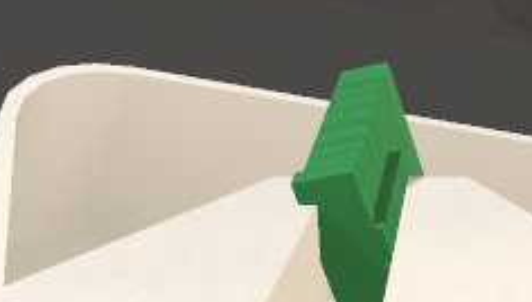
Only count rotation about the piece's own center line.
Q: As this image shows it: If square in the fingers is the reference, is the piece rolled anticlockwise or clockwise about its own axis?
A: Anticlockwise
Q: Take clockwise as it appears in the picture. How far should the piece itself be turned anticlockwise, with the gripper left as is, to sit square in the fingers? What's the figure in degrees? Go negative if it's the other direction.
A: -15
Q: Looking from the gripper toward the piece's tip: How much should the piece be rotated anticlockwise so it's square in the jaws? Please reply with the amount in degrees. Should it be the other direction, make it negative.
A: -15
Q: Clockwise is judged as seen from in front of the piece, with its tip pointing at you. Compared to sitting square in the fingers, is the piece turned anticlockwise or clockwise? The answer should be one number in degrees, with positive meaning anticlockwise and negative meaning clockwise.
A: -15
